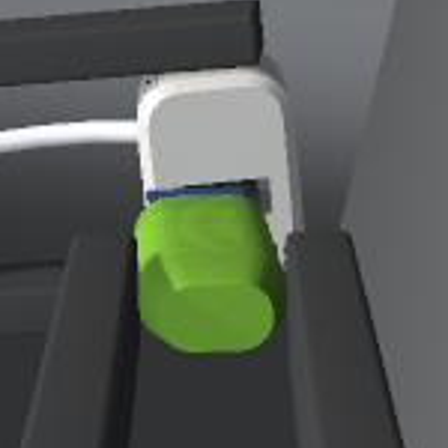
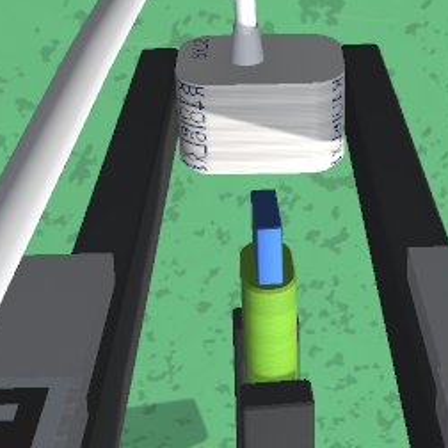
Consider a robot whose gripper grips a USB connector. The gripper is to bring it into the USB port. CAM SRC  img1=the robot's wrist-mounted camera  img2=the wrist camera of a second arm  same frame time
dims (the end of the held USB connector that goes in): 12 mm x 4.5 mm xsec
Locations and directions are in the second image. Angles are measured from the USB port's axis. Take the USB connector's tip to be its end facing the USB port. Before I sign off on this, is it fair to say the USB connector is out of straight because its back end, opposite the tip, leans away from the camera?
Yes
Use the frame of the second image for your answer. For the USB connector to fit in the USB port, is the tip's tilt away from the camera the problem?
No
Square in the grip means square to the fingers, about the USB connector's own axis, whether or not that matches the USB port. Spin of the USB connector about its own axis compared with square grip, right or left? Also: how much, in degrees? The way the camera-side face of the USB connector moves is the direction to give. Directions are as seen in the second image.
0°
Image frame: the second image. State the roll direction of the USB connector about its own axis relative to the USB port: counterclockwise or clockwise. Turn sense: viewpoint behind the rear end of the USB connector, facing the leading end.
Clockwise
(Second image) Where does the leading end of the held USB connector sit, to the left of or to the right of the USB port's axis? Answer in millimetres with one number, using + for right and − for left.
3
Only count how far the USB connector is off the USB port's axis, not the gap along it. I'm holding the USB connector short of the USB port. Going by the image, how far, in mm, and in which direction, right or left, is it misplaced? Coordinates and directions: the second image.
3 mm, right
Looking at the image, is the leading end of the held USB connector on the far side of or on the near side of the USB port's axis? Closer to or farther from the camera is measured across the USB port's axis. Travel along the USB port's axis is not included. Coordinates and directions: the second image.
Near side
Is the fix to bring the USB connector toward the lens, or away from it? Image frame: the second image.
Away from the lens, 3 mm.
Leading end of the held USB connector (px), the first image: (195, 205)
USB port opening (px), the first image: (223, 200)
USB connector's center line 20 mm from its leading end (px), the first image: (205, 254)
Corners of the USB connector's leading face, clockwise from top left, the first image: (146, 189), (244, 186), (244, 221), (147, 224)
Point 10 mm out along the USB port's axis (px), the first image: (225, 223)
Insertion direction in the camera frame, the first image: [-0.01, -0.27, 0.96]
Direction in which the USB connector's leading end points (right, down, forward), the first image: [-0.05, -0.26, 0.96]
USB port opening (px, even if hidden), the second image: (249, 148)
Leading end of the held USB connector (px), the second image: (266, 207)
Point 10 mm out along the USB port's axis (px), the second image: (250, 197)
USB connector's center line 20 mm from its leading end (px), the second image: (268, 299)
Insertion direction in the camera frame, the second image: [-0.02, -0.92, -0.38]
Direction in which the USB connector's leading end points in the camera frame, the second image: [-0.03, -0.91, -0.42]
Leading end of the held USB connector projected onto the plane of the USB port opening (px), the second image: (264, 157)
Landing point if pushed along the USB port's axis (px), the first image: (194, 183)
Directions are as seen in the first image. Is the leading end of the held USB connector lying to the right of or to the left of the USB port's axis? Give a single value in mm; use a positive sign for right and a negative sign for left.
-3
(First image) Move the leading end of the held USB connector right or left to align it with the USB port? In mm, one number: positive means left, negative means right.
-3
